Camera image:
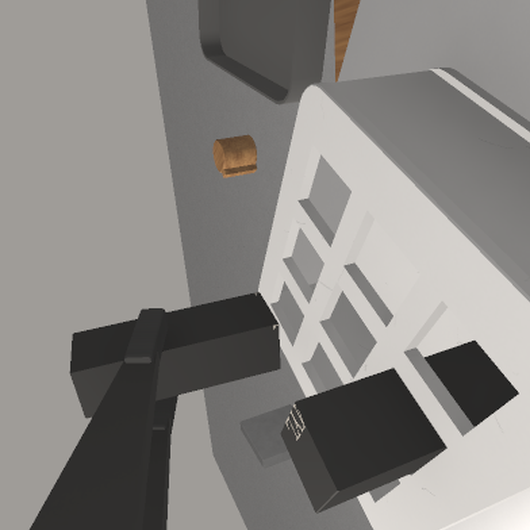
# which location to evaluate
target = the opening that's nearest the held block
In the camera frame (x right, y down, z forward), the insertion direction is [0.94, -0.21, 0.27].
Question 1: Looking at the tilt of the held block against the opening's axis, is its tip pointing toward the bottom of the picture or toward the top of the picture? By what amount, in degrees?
2° down
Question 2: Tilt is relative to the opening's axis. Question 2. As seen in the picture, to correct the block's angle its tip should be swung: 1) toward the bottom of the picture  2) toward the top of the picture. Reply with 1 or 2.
2
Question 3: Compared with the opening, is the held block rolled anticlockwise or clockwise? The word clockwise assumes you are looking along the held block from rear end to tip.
Anticlockwise
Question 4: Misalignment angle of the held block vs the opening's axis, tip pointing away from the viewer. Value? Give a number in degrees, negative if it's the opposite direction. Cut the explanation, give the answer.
-6
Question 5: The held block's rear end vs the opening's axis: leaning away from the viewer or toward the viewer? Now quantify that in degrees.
6° away
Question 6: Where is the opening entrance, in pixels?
[285, 309]
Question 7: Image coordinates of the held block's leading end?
[270, 329]
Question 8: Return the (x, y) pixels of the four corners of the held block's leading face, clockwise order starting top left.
[259, 291], [279, 323], [280, 369], [262, 334]
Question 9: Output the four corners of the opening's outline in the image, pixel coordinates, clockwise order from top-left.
[278, 271], [304, 316], [292, 347], [270, 303]
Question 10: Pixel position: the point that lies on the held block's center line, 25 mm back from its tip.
[202, 345]
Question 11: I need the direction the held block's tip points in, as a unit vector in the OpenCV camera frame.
[0.97, -0.20, 0.16]
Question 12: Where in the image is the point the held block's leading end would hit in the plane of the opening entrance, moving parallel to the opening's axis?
[293, 322]
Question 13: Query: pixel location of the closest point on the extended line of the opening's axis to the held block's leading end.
[262, 315]
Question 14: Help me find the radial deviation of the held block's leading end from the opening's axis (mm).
6.4
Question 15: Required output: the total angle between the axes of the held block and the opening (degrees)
7
